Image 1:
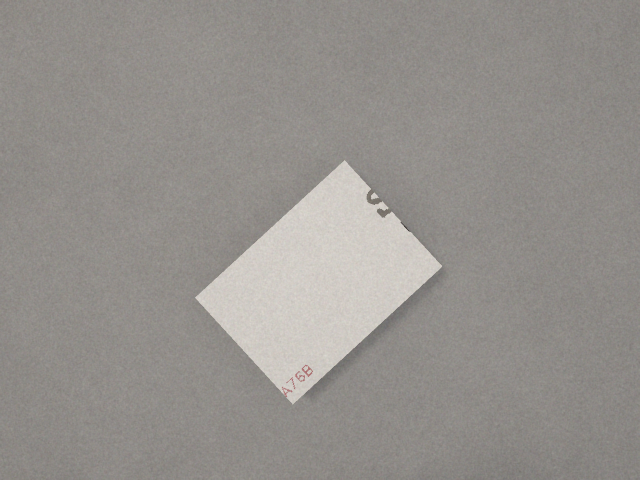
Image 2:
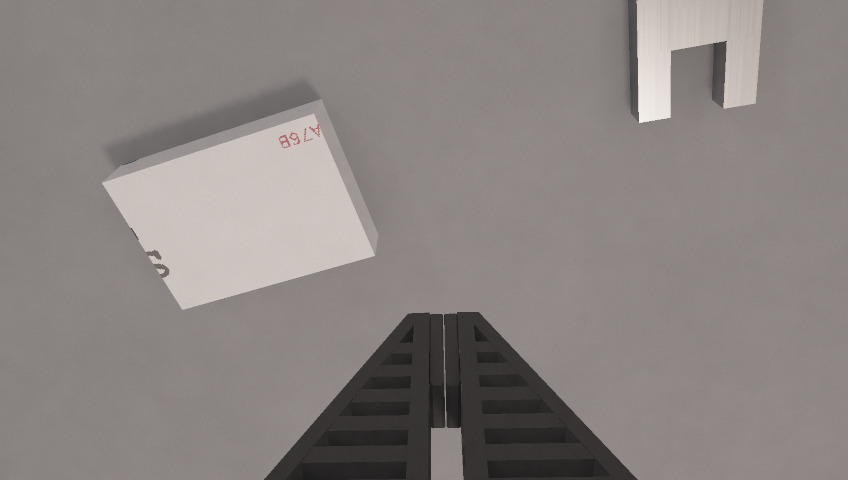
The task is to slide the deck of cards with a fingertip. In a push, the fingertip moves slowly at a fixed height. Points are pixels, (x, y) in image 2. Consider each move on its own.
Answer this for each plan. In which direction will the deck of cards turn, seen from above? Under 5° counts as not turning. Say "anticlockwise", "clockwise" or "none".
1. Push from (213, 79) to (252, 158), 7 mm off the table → clockwise
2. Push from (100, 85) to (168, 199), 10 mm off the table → anticlockwise
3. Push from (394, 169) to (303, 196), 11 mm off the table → none
